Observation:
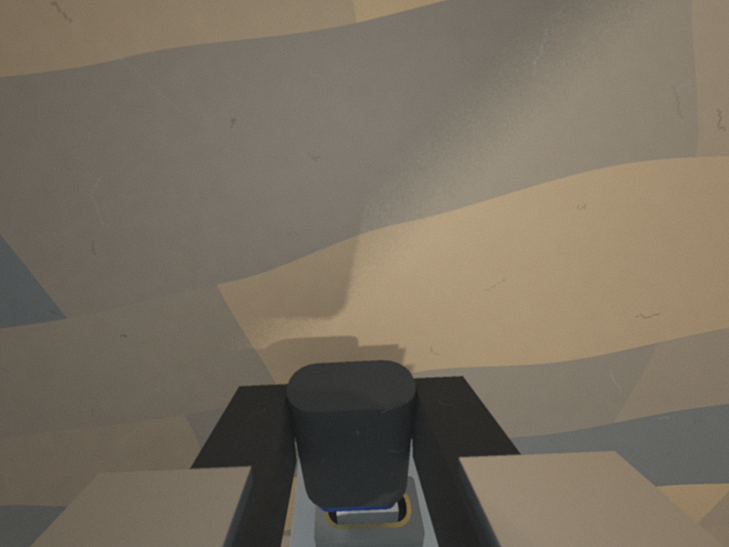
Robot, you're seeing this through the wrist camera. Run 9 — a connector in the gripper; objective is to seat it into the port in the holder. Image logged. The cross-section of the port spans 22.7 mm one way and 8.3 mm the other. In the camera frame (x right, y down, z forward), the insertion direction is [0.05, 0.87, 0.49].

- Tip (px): (356, 495)
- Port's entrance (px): (367, 506)
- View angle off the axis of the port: 24°
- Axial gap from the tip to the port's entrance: 7.4 mm
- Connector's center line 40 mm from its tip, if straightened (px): (351, 397)
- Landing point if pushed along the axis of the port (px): (357, 508)
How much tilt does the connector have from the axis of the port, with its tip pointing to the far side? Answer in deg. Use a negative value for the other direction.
0
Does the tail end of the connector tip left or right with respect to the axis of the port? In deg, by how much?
0°
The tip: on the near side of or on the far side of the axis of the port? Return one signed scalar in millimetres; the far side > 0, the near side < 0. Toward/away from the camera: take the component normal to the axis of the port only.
-0.5
